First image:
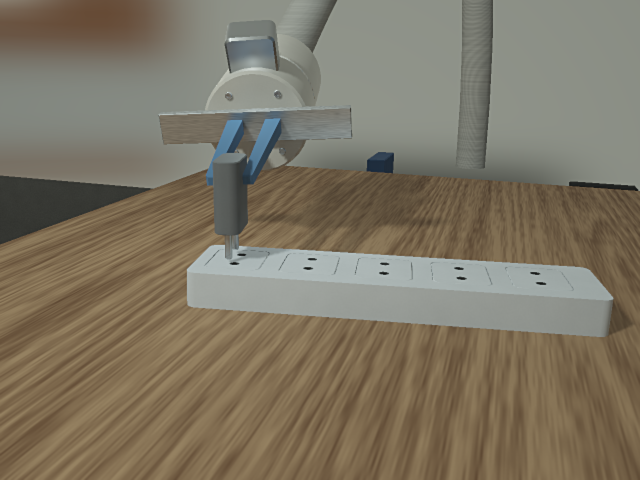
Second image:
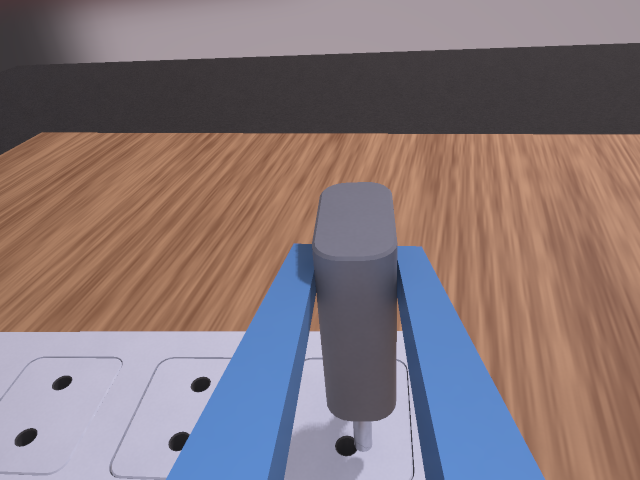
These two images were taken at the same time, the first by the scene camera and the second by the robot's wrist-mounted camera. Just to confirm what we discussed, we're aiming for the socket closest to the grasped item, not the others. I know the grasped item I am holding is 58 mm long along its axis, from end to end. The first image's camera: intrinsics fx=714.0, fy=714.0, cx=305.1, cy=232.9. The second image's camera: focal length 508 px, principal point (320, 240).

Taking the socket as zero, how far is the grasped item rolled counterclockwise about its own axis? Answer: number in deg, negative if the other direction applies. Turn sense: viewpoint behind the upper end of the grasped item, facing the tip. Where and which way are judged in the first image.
1
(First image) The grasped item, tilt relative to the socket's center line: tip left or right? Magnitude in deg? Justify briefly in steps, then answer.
Tip at (232, 253)
50 mm back along its center line: (230, 171)
If it were straight, that would be at (232, 171)
The difference has a component of 1.8 px left
At about 1.72 px/mm, that's 1.8 / 1.72 = 1.0 mm
Its upper end leans asin(1.0 / 50) = 1° that way, so its tip points right
Final answer: 1° right
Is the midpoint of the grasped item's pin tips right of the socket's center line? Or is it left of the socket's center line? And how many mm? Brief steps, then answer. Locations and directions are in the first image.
Tip at (232, 253), socket at (238, 259)
Gap along the axis ≈ 2.6 mm
Pushed straight in, it lands at (232, 257)
Its miss has a component of 6.0 px left
Scale that way ≈ 1.67 px/mm
Offset = 6.0 / 1.67 = 3.6 mm
Final answer: 3.6 mm left
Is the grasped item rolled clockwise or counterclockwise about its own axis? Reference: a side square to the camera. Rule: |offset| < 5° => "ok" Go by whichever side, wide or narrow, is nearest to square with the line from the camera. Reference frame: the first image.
Clockwise
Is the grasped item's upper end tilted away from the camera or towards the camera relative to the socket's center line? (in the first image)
Towards
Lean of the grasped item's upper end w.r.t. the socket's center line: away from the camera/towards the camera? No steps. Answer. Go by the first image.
Towards
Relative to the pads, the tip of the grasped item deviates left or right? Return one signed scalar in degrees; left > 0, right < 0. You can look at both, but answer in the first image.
3
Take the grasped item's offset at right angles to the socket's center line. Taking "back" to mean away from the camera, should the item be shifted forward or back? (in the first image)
forward
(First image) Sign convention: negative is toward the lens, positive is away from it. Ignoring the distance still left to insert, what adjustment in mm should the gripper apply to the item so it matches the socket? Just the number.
-2.7
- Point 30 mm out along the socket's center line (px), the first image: (238, 210)
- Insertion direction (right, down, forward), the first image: [-0.03, 0.97, 0.25]
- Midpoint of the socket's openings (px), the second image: (348, 414)
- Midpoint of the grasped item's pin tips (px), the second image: (363, 413)
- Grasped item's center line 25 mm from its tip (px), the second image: (360, 340)
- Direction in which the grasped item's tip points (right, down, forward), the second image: [0.07, 0.86, 0.51]
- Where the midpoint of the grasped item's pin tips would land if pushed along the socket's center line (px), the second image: (363, 420)
